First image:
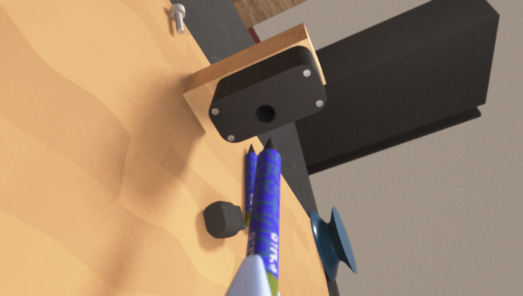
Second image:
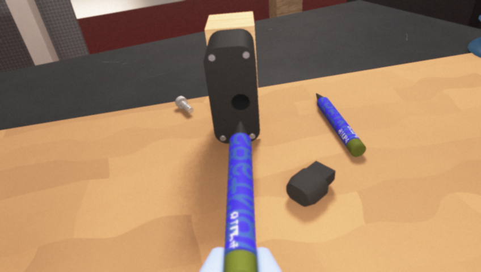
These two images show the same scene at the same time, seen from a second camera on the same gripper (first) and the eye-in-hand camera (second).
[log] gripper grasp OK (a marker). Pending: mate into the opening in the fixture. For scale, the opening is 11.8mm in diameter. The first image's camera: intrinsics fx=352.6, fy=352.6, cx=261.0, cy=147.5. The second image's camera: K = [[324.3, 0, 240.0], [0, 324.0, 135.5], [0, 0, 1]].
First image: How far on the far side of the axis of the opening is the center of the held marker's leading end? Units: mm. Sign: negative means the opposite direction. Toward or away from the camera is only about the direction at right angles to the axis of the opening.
-1.3
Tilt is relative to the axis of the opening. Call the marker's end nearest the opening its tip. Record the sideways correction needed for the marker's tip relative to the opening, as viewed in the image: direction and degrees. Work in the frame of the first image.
Left, 2°
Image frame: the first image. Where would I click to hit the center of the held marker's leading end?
(270, 138)
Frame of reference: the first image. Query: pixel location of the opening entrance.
(265, 114)
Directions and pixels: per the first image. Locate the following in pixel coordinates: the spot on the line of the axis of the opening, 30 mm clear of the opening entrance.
(264, 141)
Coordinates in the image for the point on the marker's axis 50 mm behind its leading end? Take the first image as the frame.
(265, 204)
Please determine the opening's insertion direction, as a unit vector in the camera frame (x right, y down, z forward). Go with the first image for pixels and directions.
[0.02, -0.55, 0.84]
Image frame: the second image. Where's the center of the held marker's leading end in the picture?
(240, 122)
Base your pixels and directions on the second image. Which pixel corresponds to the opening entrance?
(240, 102)
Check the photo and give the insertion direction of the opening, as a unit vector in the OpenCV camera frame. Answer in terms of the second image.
[0.00, -0.56, 0.83]
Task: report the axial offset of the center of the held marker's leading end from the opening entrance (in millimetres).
28.9 mm
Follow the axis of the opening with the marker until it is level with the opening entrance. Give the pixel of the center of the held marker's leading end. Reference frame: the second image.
(240, 98)
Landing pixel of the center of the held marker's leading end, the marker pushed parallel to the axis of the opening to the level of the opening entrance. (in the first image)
(270, 112)
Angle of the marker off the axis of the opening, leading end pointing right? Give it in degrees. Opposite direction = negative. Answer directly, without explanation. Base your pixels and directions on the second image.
0
